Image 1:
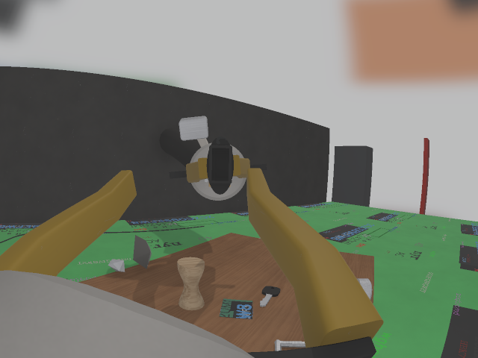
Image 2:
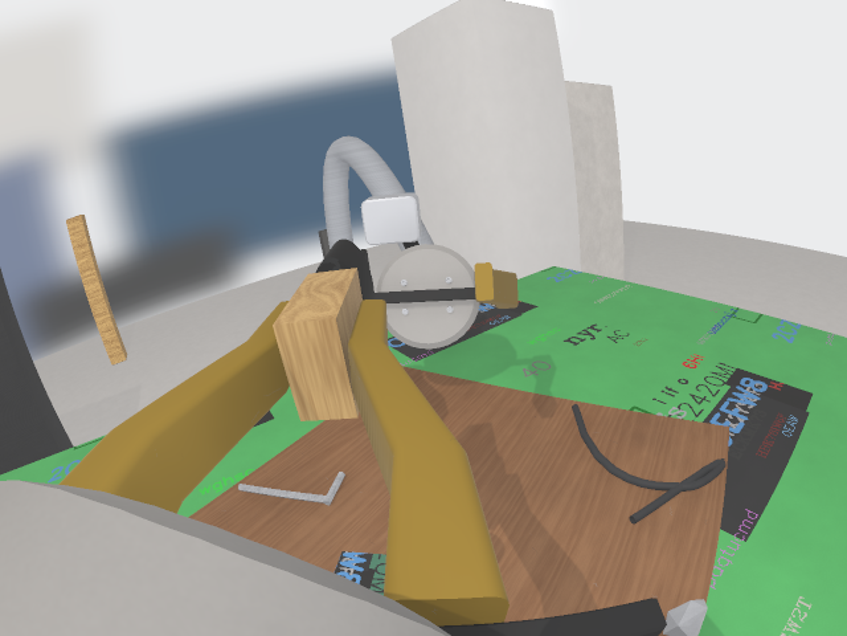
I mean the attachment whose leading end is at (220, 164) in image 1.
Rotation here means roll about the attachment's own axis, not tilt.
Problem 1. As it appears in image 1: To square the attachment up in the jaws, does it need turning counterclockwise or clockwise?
counterclockwise
